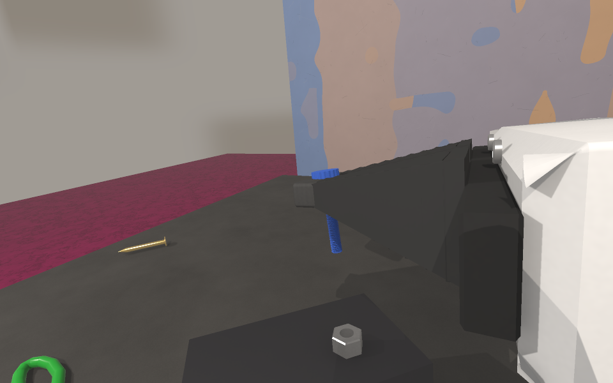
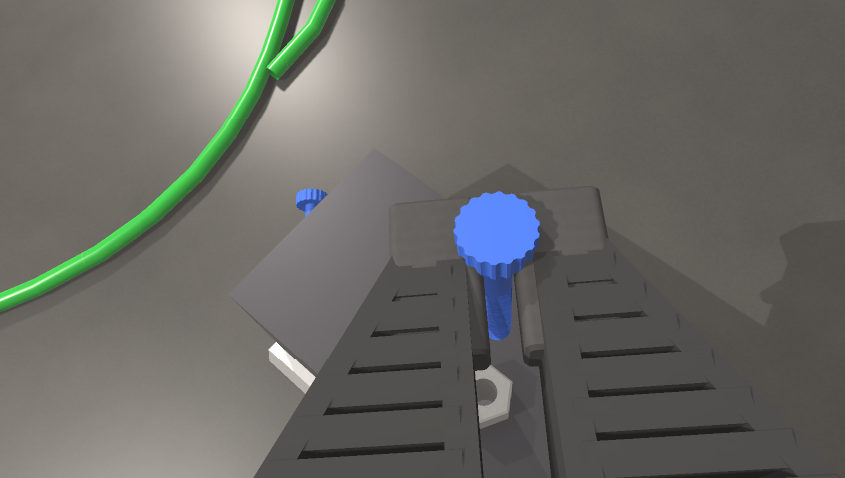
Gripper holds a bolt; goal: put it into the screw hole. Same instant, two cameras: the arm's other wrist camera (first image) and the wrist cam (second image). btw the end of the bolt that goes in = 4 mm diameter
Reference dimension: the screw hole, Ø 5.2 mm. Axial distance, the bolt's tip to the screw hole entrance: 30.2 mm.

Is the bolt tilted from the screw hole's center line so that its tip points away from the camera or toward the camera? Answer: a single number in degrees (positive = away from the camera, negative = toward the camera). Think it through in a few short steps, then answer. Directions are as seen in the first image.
Tip at (336, 251)
20 mm back along its center line: (328, 197)
If it were straight, that would be at (332, 197)
The difference has a component of 0.4 px away from the camera
At about 0.58 px/mm, that's 0.4 / 0.58 = 0.7 mm
Its back end leans asin(0.7 / 20) = 2° that way, so its tip points toward the camera
Final answer: -2
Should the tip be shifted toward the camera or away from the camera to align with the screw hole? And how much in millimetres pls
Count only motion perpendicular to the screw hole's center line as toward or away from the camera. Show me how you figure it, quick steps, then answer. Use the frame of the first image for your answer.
The first image: tip at (336, 251), screw hole at (346, 332)
The second image: tip at (498, 328), screw hole at (483, 392)
Let g be the gap along the axis, d the offset away from the first image's camera, and s the offset to the right in the first image
s ≈ -0.9 mm
In the first image it looks 26.5 mm out along the axis: 0.8 g + 0.6 d = 26.5
In the second image it looks 3.0 mm across the axis (right is positive): 0.9 d + 0.43 s = 3.0
Solving: g = 30.3 mm, d = 3.8 mm
Final answer: Toward, 3.8 mm
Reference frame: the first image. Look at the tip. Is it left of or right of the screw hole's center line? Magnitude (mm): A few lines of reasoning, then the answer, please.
Tip at (336, 251), screw hole at (346, 332)
Gap along the axis ≈ 30.2 mm
Pushed straight in, it lands at (343, 326)
Its miss has a component of 2.4 px left
Scale that way ≈ 2.69 px/mm
Offset = 2.4 / 2.69 = 0.9 mm
Final answer: Left, 0.9 mm
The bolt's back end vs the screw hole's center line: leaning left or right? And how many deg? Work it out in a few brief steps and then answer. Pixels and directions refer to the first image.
Tip at (336, 251)
20 mm back along its center line: (328, 197)
If it were straight, that would be at (332, 197)
The difference has a component of 3.2 px left
At about 2.86 px/mm, that's 3.2 / 2.86 = 1.1 mm
Its back end leans asin(1.1 / 20) = 3° that way, so its tip points right
Final answer: Left, 3 degrees
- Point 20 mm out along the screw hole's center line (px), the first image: (342, 282)
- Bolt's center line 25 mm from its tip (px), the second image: (496, 247)
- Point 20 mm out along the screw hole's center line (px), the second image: (481, 363)
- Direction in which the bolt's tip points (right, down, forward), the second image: [0.10, 0.50, 0.86]
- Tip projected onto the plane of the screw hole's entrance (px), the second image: (498, 378)
